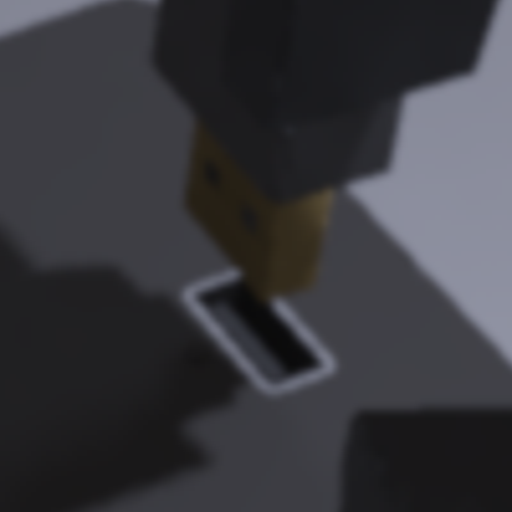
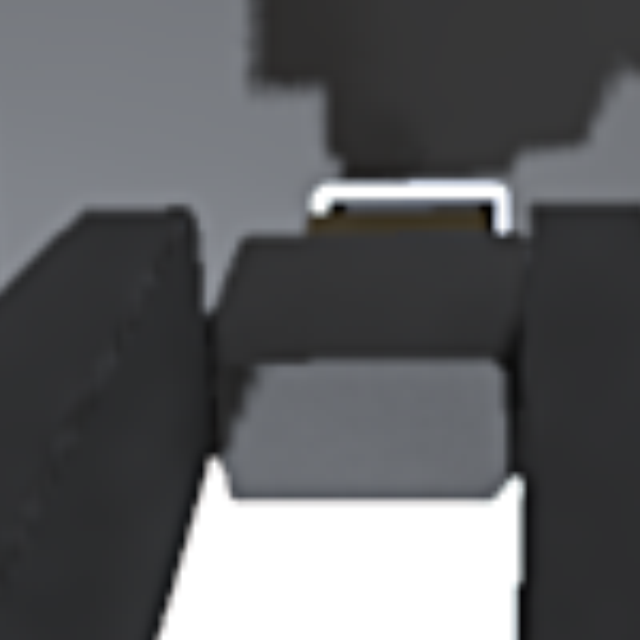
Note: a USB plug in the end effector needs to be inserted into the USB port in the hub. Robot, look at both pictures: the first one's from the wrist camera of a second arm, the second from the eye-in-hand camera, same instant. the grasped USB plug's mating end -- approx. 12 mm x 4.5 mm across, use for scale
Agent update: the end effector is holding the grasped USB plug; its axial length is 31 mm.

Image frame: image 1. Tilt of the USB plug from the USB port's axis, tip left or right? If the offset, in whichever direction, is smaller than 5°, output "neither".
Left
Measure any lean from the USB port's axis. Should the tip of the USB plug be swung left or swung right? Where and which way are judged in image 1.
It should be swung right.
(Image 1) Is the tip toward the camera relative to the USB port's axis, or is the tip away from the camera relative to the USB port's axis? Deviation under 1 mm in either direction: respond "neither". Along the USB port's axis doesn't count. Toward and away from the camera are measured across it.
Toward
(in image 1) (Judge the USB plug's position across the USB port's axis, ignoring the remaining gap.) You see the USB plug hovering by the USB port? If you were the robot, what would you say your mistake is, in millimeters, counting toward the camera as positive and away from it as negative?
+1.5 mm
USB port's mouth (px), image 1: (258, 330)
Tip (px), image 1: (247, 248)
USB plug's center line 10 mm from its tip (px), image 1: (265, 141)
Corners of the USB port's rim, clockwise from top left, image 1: (189, 294), (245, 273), (329, 367), (271, 389)
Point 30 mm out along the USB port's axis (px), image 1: (262, 5)
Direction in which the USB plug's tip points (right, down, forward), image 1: [-0.03, 0.69, 0.72]
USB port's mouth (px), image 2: (411, 228)
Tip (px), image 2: (398, 240)
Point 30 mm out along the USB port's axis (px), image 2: (413, 351)
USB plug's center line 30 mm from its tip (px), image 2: (362, 424)
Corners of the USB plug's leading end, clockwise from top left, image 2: (308, 209), (487, 207), (488, 271), (311, 273)
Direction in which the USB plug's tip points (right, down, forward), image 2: [0.02, -0.37, 0.93]
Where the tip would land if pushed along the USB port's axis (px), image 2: (399, 208)
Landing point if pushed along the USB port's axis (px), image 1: (247, 343)
